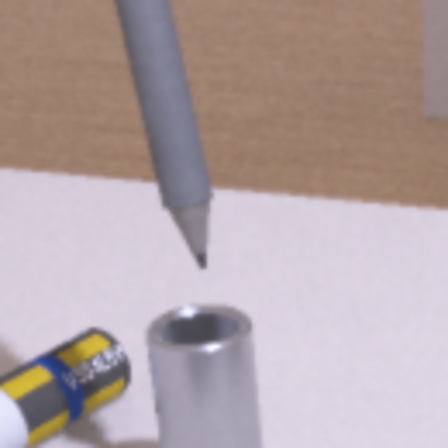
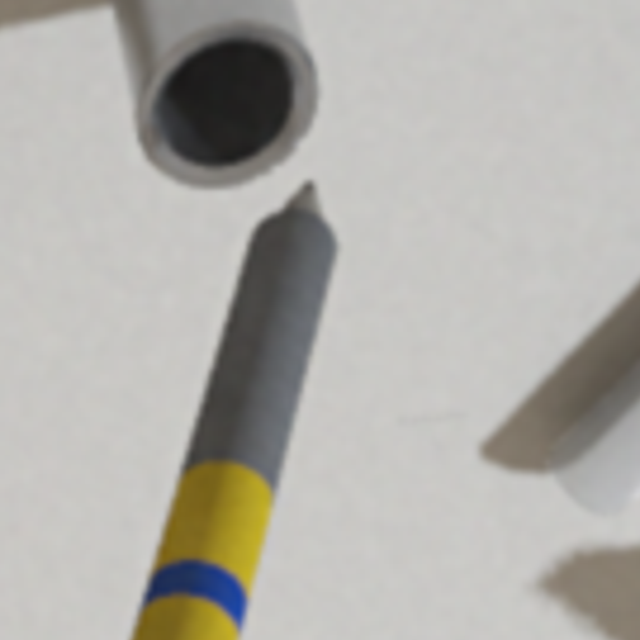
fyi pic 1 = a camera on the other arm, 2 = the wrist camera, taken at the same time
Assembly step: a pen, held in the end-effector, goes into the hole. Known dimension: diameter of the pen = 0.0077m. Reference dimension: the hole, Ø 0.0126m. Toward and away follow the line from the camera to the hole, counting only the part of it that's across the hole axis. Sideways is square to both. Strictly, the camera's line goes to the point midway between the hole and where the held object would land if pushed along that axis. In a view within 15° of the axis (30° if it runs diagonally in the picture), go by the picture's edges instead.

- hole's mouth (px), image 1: [198, 325]
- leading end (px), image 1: [203, 269]
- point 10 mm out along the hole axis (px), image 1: [192, 265]
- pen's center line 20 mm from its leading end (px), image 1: [172, 134]
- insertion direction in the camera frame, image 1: [0.06, 0.84, 0.53]
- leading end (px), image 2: [310, 183]
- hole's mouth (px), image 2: [227, 110]
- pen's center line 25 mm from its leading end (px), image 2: [263, 355]
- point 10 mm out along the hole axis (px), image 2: [242, 170]
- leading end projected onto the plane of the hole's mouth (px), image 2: [290, 113]
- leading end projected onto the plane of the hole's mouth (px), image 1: [210, 339]

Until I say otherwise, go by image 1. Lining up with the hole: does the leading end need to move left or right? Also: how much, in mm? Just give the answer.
2 mm left

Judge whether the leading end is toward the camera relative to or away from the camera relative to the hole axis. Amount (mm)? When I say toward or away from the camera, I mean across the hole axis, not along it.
6 mm toward

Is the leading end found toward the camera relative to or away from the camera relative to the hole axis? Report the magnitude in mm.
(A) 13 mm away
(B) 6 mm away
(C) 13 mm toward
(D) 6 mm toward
D

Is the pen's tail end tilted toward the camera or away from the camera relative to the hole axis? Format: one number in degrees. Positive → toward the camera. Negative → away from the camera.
-16
